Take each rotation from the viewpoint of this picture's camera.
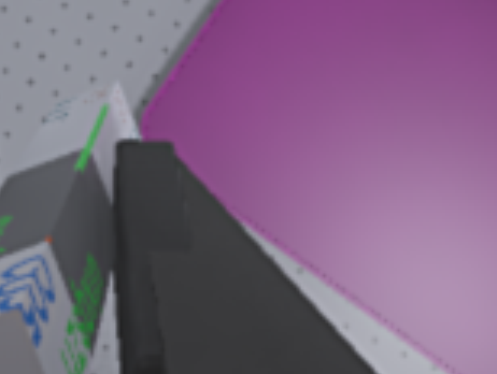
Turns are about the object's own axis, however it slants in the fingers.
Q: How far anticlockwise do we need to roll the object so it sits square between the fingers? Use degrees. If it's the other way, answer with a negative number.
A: -23
